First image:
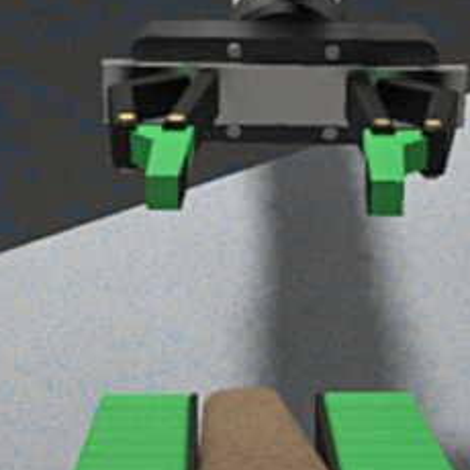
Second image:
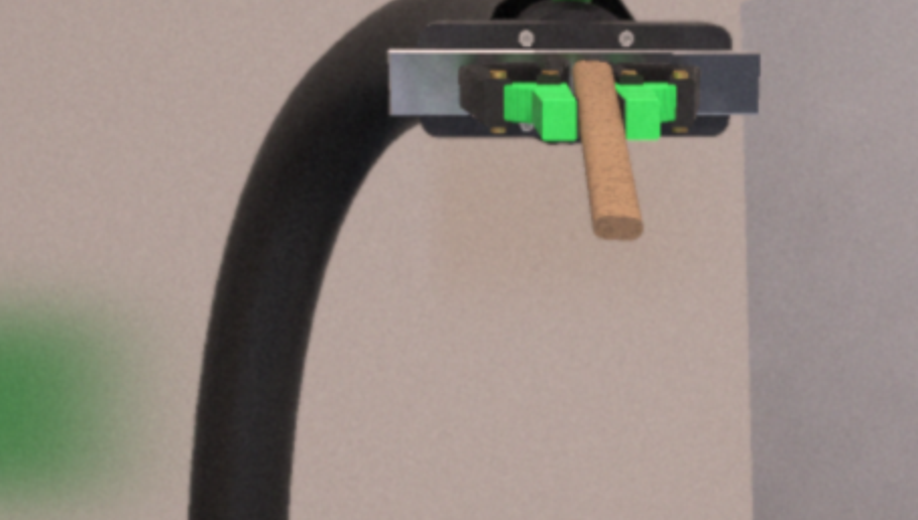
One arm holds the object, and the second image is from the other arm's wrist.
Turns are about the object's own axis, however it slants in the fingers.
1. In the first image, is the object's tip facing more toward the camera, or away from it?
away

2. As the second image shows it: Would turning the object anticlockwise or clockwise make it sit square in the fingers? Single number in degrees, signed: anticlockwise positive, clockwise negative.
+4
